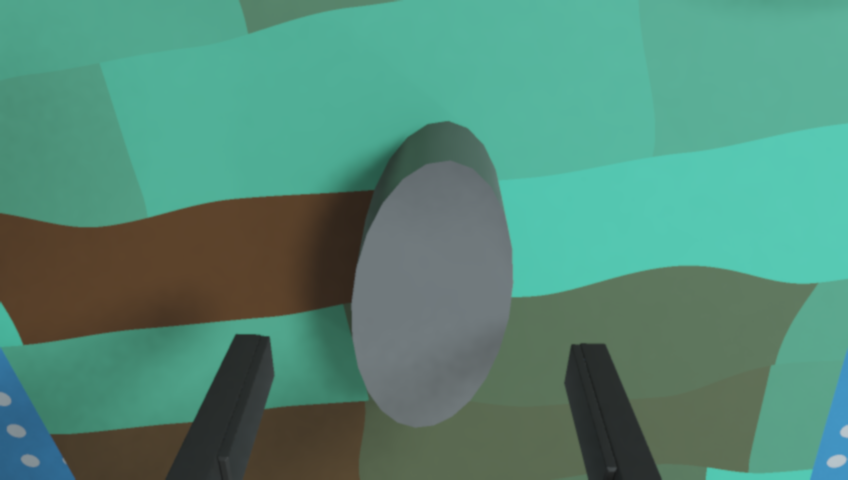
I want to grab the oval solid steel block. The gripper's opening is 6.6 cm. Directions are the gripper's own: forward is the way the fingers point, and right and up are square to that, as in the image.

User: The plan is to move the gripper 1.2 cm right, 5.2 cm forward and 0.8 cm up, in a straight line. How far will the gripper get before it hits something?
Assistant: About 4.6 cm
